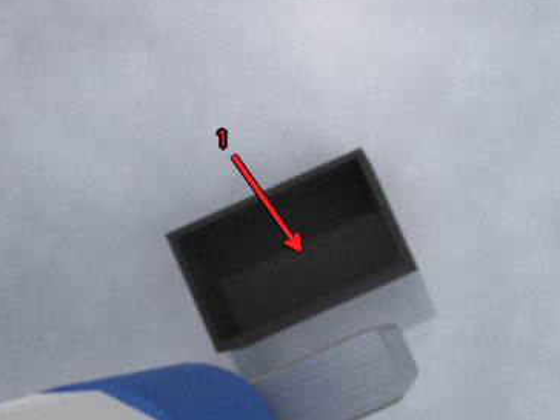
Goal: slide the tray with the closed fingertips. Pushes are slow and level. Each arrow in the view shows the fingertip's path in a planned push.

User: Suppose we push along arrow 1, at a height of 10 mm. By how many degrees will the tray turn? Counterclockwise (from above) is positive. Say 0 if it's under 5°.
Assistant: 0
